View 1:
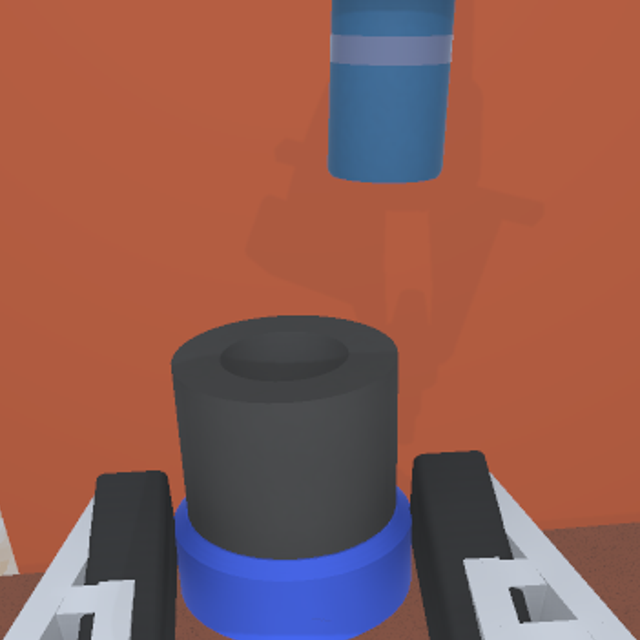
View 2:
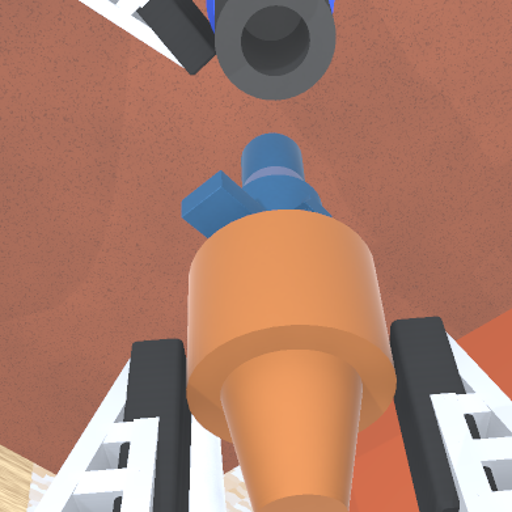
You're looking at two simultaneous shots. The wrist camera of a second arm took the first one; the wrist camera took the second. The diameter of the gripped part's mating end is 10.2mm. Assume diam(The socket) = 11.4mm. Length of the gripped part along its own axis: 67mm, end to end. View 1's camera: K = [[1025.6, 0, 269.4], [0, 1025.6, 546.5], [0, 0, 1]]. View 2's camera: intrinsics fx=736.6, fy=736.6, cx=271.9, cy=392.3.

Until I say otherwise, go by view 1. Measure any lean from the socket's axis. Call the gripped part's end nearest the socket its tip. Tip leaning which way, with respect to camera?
Toward the camera.
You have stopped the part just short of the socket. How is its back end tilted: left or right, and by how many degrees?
Right, 3°
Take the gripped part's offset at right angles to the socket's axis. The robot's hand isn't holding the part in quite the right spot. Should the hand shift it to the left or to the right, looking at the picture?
It should shift it to the left.
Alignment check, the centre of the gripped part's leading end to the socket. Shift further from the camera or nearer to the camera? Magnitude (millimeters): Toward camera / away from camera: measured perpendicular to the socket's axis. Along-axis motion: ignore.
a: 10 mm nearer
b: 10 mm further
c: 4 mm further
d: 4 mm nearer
a
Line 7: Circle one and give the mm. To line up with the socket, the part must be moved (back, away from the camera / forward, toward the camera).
Forward, toward the camera, 10 mm
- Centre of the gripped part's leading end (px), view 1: [384, 173]
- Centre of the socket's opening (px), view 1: [284, 355]
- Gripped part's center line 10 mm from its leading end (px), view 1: [390, 49]
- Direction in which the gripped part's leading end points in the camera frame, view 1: [0.00, 0.88, 0.48]
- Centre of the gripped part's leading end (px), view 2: [271, 158]
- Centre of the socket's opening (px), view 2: [275, 42]
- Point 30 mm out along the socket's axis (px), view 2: [287, 135]
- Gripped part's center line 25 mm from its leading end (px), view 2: [280, 262]
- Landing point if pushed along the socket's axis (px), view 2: [267, 120]
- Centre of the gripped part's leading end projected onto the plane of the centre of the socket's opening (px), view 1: [383, 311]
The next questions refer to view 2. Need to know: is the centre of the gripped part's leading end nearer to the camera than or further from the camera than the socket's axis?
Further
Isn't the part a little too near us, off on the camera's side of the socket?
No
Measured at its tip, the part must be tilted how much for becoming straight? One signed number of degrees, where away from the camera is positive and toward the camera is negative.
+5°
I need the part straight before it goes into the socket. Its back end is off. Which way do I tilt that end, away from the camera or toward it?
Toward the camera.
